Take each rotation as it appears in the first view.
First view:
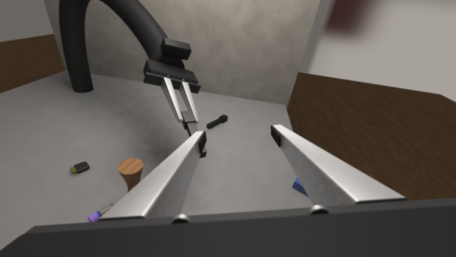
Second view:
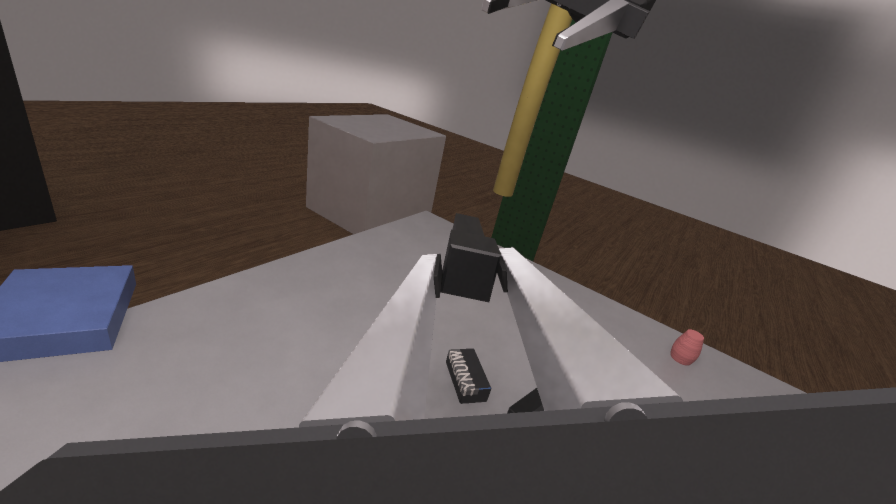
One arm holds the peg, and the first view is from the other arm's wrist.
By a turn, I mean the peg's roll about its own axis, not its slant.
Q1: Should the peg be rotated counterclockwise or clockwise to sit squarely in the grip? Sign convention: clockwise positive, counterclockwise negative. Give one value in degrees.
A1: 17
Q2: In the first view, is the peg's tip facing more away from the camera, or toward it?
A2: toward
